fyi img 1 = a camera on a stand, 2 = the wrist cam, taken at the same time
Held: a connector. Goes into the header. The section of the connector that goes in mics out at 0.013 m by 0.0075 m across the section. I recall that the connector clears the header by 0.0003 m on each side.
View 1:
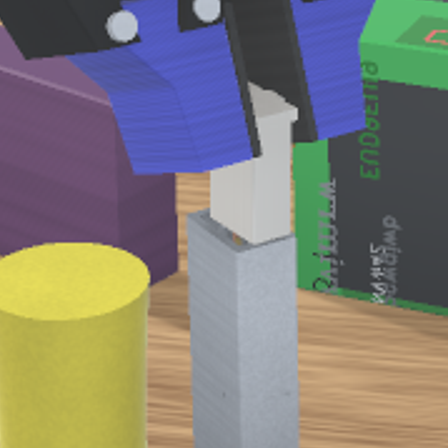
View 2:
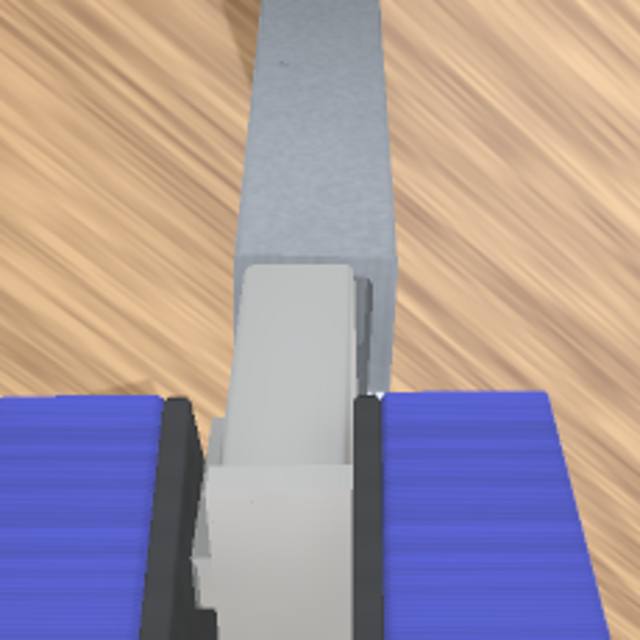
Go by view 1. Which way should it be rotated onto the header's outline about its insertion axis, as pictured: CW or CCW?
CW
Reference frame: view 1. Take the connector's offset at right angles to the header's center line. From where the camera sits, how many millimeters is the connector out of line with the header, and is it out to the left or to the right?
1 mm, to the right
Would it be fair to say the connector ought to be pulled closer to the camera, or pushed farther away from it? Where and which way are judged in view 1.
pushed
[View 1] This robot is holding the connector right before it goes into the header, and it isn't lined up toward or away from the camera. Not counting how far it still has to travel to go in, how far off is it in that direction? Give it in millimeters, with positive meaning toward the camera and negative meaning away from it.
+1 mm
